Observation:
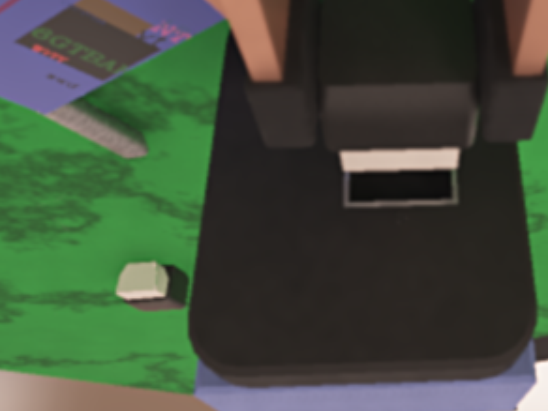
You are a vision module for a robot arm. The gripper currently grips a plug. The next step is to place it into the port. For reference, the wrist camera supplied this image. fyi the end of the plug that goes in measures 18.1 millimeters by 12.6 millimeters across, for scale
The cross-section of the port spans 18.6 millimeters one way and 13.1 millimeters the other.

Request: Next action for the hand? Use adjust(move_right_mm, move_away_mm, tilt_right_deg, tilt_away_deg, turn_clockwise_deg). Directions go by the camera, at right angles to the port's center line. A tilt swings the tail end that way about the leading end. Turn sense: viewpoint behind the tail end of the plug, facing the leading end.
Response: adjust(0.0, 0.0, 0, 0, 0)
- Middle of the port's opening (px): [400, 166]
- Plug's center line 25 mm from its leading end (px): [397, 53]
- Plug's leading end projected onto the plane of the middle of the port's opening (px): [400, 166]
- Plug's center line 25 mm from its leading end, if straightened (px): [397, 53]
